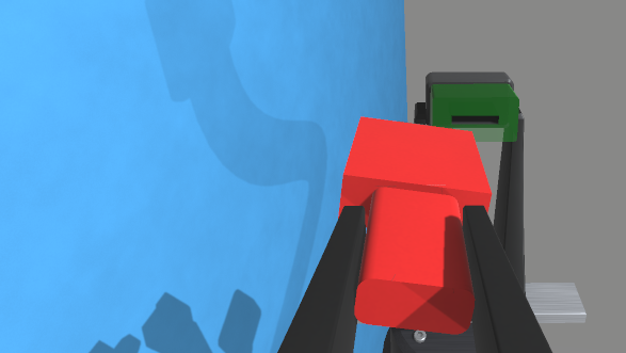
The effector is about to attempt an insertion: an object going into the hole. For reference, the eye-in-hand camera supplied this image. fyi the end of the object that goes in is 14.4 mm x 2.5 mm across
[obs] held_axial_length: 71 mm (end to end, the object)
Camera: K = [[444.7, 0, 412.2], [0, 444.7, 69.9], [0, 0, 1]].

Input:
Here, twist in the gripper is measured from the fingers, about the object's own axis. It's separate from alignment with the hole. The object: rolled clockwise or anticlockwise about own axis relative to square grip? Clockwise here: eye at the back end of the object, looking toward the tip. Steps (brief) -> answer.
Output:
Across its tip, its midline runs from [397, 123] to [429, 127]
Square in the fingers, that would run from [397, 125] to [429, 125]
So it's rolled about 9° clockwise
So: Clockwise
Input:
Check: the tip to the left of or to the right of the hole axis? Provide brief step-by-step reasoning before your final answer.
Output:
Tip at [413, 125], hole at [475, 119]
Gap along the axis ≈ 2.2 mm
Pushed straight in, it lands at [413, 123]
Its miss has a component of 61.3 px to the left
Scale that way ≈ 3.21 px/mm
Offset = 61.3 / 3.21 = 19.1 mm
So: Left
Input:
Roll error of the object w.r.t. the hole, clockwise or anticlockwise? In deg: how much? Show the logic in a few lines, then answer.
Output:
Across its tip, its midline runs from [397, 123] to [429, 127]
Matched to the hole, that would run from [397, 125] to [429, 125]
So it's rolled about 9° clockwise
So: 9° clockwise
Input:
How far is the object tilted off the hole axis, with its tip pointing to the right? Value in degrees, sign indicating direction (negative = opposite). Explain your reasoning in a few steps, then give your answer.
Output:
Tip at [413, 125]
50 mm back along its center line: [414, 223]
If it were straight, that would be at [414, 223]
The difference has a component of 0.0 px to the right
At about 5.0 px/mm, that's 0.0 / 5.0 = 0.0 mm
Its back end leans asin(0.0 / 50) = 0° that way
So: 0
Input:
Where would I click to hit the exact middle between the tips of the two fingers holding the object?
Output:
[414, 227]
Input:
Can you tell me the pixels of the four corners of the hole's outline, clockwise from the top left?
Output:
[451, 115], [499, 115], [498, 124], [451, 124]
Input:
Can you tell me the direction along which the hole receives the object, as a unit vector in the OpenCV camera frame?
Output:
[0.00, -0.27, 0.96]
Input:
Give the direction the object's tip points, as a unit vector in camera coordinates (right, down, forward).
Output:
[0.00, -0.27, 0.96]
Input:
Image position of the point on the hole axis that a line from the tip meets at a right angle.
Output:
[476, 122]
